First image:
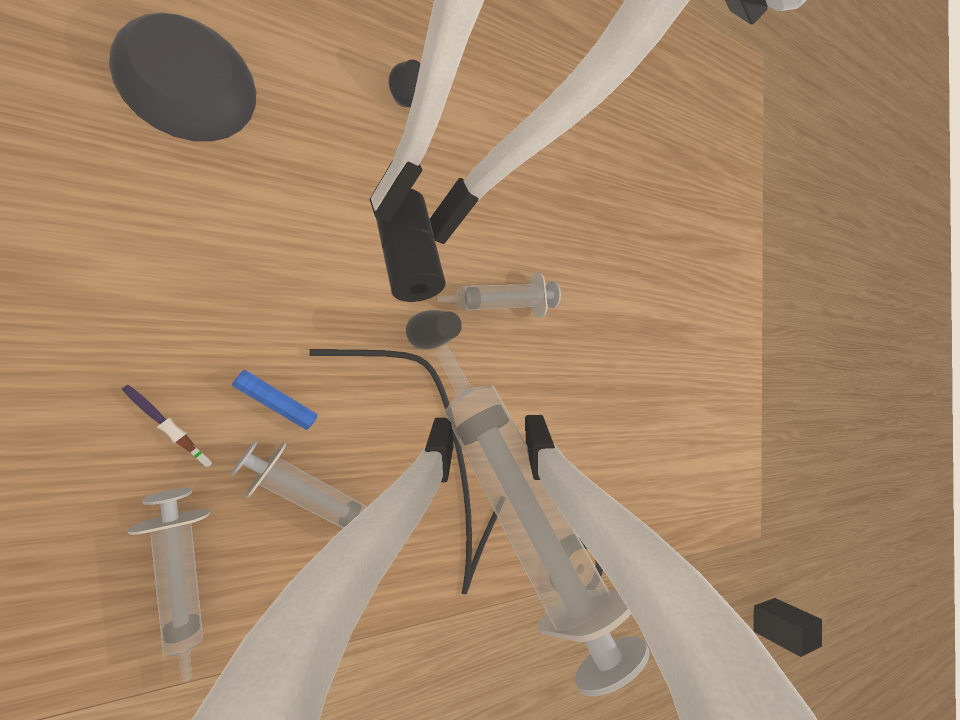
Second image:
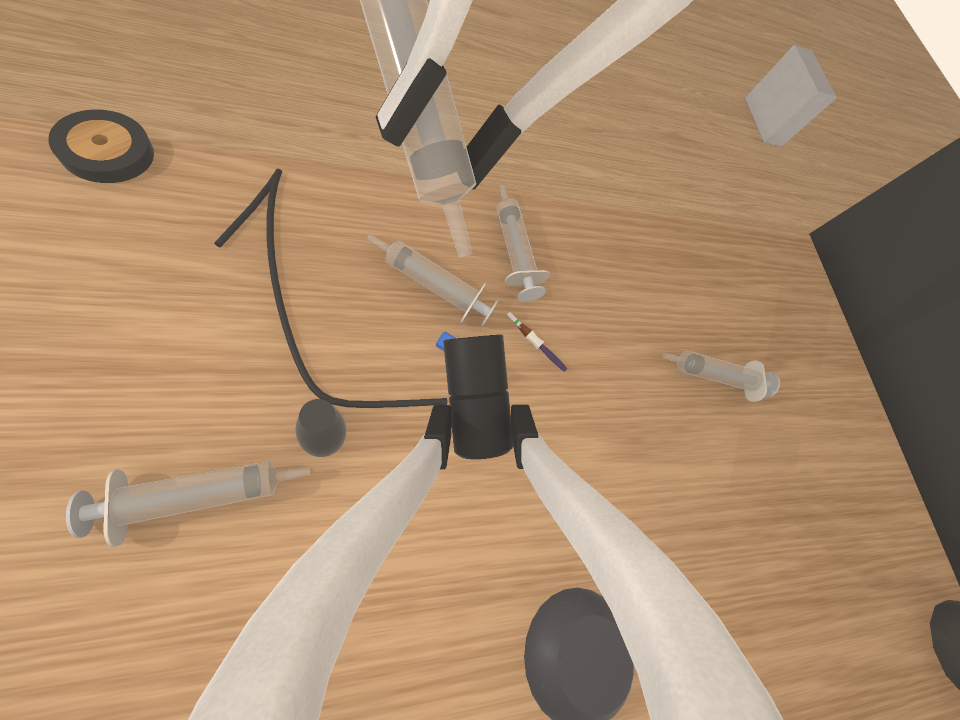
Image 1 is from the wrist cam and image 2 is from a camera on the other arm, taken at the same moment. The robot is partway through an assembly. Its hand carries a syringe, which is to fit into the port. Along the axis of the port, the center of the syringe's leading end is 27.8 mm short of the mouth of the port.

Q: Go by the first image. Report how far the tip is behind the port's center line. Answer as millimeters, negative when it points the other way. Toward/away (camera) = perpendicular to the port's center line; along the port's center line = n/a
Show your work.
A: The first image: tip at (441, 349), port at (419, 289)
The second image: tip at (465, 255), port at (473, 337)
Let g be the gap along the axis, d the offset away from the first image's camera, and s the offset to the right in the first image
s ≈ 3.2 mm
In the first image it looks 22.6 mm out along the axis: 0.88 g + 0.48 d - 0.01 s = 22.6
In the second image it looks 0.2 mm across the axis (right is positive): -0.66 d - 0.75 s = 0.2
Solving: g = 27.9 mm, d = -3.9 mm
Answer: -3.9
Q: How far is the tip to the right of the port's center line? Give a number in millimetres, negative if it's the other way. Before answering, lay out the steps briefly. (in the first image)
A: Tip at (441, 349), port at (419, 289)
Gap along the axis ≈ 27.8 mm
Pushed straight in, it lands at (426, 282)
Its miss has a component of 8.2 px to the right
Scale that way ≈ 2.6 px/mm
Offset = 8.2 / 2.6 = 3.2 mm
Answer: 3.2
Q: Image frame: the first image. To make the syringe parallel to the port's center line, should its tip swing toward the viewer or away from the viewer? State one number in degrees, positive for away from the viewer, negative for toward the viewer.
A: 0
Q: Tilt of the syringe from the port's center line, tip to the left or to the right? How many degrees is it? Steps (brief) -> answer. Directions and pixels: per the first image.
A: Tip at (441, 349)
50 mm back along its center line: (509, 475)
If it were straight, that would be at (475, 488)
The difference has a component of 36.7 px to the right
At about 3.04 px/mm, that's 36.7 / 3.04 = 12.1 mm
Its back end leans asin(12.1 / 50) = 14° that way, so its tip points to the left
Answer: 14° left
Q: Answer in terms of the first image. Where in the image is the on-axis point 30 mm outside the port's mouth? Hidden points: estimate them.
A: (435, 360)
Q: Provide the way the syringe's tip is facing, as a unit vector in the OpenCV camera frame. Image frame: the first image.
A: [-0.47, -0.84, 0.26]
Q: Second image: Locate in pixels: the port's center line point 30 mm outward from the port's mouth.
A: (464, 252)
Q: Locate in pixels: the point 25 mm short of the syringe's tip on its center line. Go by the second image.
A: (444, 180)
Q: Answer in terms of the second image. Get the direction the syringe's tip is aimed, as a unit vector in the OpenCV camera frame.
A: [0.27, 0.94, 0.19]
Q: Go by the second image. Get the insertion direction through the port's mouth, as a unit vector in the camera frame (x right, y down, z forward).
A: [0.10, 0.99, 0.04]
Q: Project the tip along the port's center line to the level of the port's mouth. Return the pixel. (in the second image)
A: (473, 337)
